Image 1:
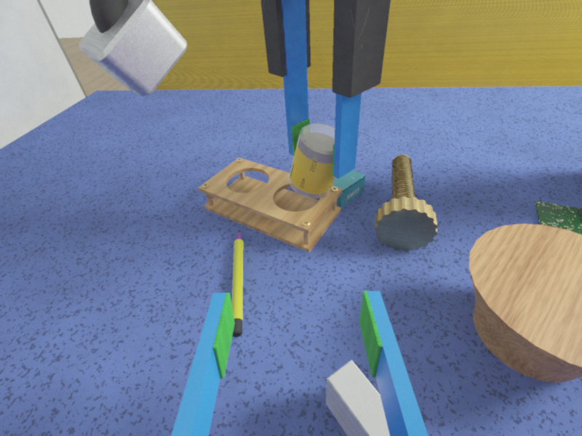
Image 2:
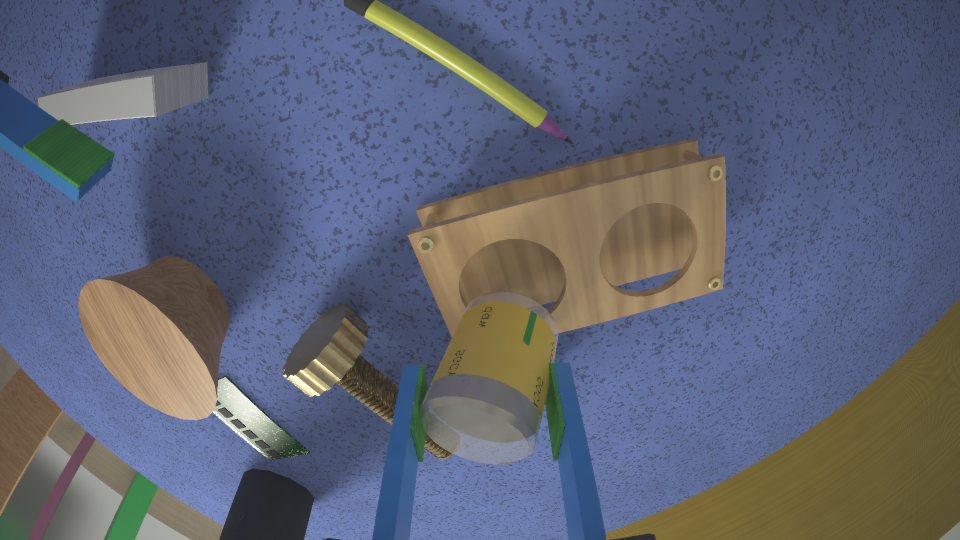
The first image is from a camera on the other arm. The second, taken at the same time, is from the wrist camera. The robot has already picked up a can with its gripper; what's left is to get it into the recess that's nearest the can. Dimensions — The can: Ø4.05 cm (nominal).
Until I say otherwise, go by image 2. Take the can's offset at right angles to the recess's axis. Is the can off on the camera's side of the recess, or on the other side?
the other side
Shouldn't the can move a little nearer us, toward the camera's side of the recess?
Yes
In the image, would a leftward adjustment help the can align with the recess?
No
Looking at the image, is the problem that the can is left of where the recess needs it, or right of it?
It's left of it.
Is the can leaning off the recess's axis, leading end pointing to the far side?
No
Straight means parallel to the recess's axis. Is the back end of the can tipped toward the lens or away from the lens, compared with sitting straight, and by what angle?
Away from the lens, 3.3°
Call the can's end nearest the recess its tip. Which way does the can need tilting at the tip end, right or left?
Left
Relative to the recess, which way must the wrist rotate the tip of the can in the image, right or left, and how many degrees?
Left, 16.2 degrees
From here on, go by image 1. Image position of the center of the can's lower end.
x=309, y=184
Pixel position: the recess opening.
x=296, y=196
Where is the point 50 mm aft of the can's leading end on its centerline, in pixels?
x=323, y=141
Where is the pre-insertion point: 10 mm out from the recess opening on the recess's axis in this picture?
x=296, y=187
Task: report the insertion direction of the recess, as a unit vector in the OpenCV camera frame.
[0.06, 0.74, 0.67]
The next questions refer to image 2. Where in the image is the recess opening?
x=513, y=287
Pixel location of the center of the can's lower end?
x=510, y=326
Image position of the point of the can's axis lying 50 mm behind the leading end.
x=477, y=426
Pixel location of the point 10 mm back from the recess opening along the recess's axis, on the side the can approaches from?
x=514, y=301
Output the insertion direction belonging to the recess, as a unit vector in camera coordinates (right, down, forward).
[0.00, -0.53, 0.85]
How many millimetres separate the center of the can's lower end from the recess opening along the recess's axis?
6 mm
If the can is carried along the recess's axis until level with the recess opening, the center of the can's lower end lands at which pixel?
x=510, y=318
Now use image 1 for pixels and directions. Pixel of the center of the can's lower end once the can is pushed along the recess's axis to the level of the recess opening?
x=309, y=189
